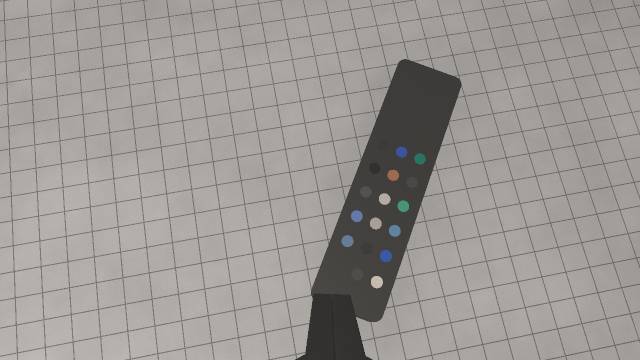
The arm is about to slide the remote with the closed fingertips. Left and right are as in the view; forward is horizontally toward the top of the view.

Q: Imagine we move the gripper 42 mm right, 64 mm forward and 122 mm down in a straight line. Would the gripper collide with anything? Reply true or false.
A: false
